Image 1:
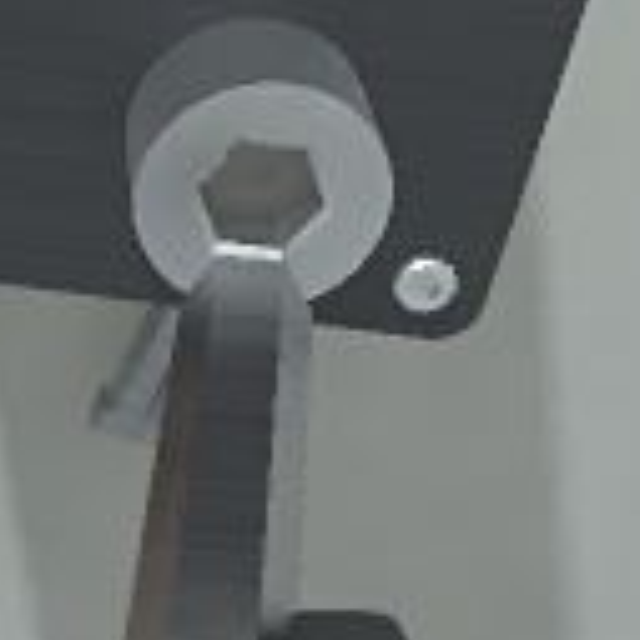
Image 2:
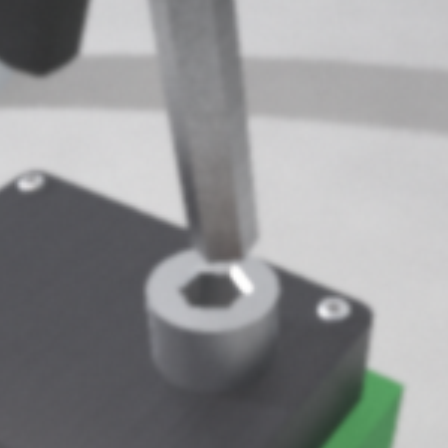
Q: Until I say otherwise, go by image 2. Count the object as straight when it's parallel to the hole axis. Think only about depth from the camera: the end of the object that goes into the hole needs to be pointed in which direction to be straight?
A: Toward the camera
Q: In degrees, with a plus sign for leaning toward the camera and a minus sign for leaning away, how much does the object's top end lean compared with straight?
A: +7°
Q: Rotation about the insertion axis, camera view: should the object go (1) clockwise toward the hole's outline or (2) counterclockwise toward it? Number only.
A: 1
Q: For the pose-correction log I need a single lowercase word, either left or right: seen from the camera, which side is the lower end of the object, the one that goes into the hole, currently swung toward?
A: right
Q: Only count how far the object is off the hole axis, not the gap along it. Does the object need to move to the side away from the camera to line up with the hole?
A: Yes
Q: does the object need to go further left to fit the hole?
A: yes
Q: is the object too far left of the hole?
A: no
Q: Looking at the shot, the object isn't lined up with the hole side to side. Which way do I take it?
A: Left
